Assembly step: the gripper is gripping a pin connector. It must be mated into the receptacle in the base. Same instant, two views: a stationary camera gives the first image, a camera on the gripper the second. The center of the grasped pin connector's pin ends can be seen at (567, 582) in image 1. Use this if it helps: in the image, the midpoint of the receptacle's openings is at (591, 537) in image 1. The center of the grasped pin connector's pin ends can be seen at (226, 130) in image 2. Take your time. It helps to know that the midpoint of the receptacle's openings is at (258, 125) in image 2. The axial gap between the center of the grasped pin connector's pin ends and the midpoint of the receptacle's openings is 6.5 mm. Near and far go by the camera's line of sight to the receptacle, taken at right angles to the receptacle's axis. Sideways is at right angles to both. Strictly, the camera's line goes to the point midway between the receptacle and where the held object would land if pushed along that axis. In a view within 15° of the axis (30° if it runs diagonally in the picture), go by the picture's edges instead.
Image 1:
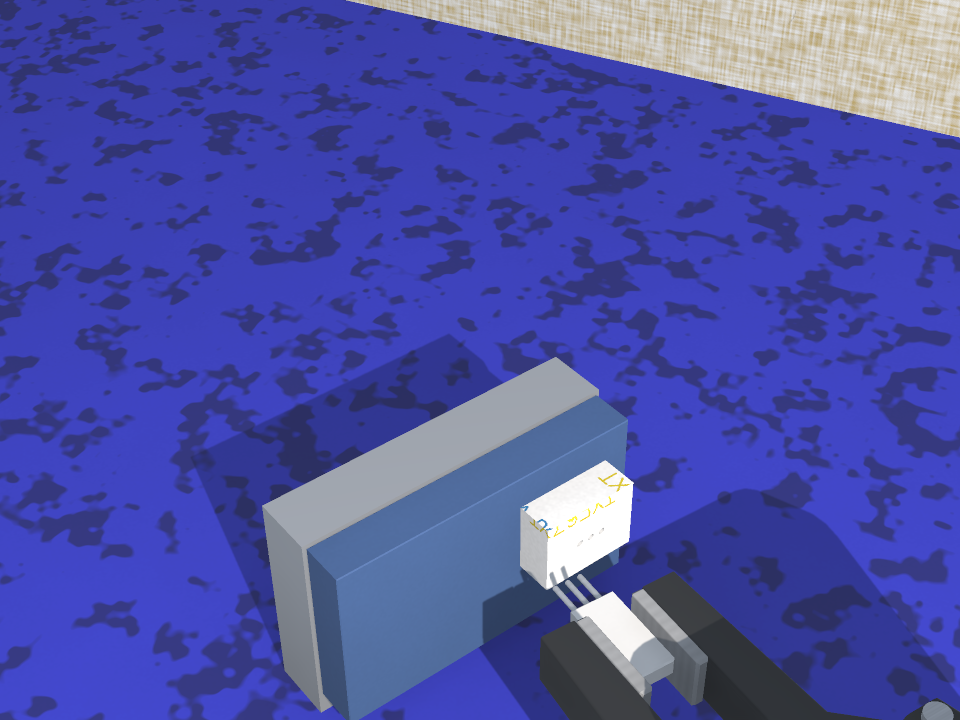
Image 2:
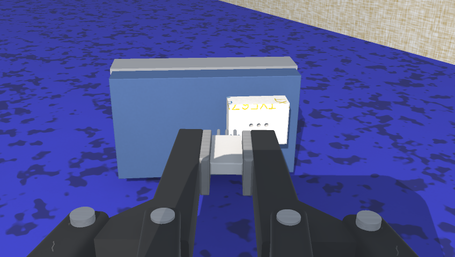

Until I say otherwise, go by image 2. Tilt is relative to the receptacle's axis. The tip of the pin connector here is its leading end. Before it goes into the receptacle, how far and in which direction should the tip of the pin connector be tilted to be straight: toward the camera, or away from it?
2° toward the camera
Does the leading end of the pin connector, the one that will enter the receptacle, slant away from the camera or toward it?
away
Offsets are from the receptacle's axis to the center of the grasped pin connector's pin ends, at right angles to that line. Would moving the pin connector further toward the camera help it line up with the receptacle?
No
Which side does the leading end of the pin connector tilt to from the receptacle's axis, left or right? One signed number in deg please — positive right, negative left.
+6
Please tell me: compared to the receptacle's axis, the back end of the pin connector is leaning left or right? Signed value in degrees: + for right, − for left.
-6
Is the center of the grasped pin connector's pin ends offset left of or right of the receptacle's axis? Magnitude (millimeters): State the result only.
10.3 mm left
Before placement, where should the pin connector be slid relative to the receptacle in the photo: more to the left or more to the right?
It should be slid more to the right.
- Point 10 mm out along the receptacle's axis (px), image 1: (629, 569)
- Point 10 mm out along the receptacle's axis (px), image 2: (264, 138)
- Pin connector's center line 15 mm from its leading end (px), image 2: (226, 152)
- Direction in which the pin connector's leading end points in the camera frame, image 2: [0.00, -0.41, 0.91]
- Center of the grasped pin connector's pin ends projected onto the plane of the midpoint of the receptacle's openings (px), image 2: (224, 122)
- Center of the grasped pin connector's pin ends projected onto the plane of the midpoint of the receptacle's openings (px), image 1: (543, 560)
